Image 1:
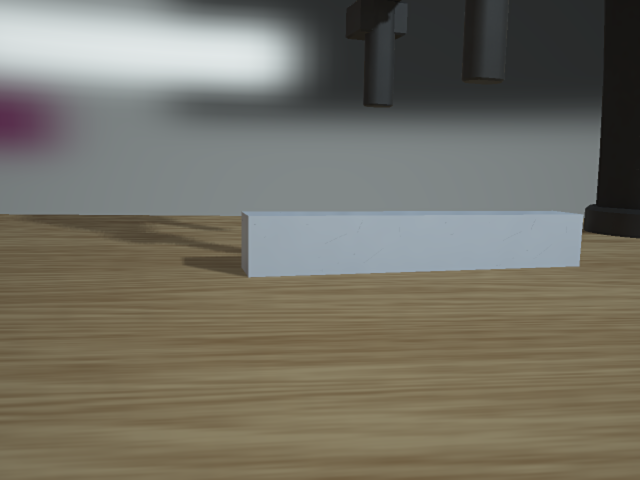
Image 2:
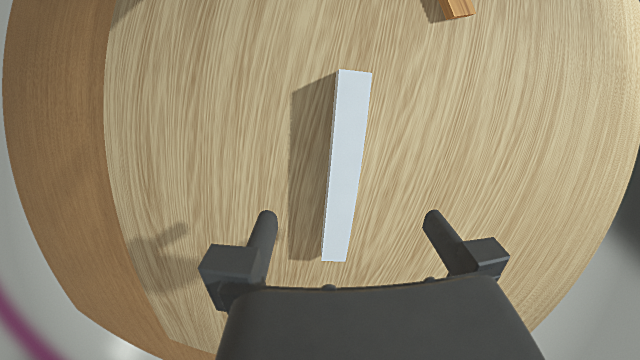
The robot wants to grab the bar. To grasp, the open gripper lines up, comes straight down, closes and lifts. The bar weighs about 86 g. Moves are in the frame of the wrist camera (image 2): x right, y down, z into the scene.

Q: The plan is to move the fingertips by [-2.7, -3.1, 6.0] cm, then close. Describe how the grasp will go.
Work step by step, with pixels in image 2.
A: Open fingertips: [259, 170] and [362, 171]
Their height above the table: 1.1 cm
Way in: clear.
The fingers overlap it by 1.5 cm from their tips.
They meet a corner or a slope.
That's too steep for friction to hold.
Answer: It slips out as the fingers close.

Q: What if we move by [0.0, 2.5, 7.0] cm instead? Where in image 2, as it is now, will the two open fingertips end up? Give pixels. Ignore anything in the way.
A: [293, 236] and [388, 235]

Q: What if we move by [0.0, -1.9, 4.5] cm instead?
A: [288, 186] and [399, 187]

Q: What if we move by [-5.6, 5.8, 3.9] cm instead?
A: [222, 279] and [326, 286]

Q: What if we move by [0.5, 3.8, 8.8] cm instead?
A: [300, 244] and [387, 243]
